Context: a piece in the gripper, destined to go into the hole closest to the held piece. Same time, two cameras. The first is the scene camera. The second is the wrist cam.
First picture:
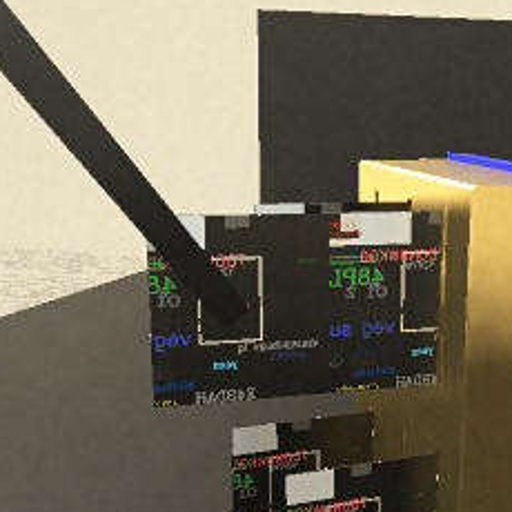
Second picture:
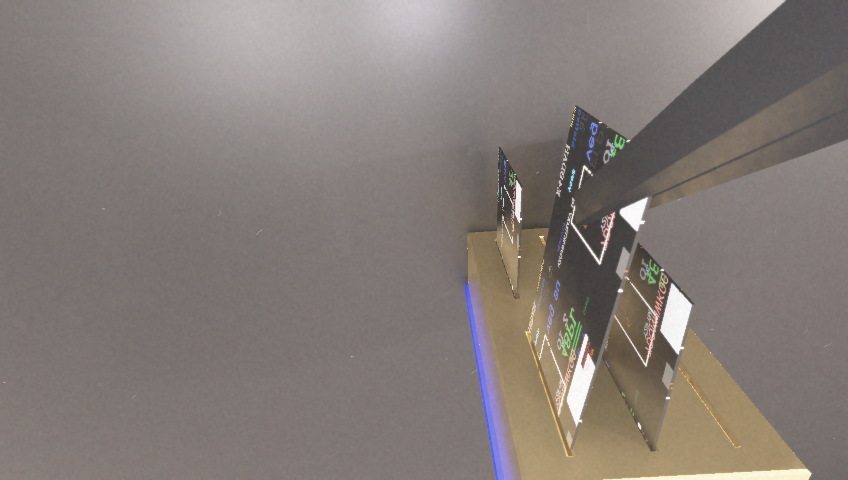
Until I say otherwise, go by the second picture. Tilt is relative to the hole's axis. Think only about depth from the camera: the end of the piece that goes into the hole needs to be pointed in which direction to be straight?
Away from the camera
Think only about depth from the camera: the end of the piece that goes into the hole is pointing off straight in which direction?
Toward the camera
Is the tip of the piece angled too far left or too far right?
Too far left
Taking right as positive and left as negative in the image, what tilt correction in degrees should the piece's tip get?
6.1°
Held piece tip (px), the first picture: (438, 299)
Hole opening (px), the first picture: (443, 299)
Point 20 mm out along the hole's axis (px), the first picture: (384, 303)
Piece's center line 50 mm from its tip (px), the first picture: (278, 307)
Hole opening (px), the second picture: (546, 383)
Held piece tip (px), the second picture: (547, 379)
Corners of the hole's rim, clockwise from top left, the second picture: (527, 333), (531, 333), (571, 451), (567, 451)
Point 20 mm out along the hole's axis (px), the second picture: (550, 338)
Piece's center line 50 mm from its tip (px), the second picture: (578, 252)
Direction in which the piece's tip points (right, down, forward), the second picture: [-0.06, 0.88, 0.47]
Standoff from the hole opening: 1.7 mm
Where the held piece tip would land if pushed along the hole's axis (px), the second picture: (546, 383)
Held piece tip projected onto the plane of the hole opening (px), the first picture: (442, 299)
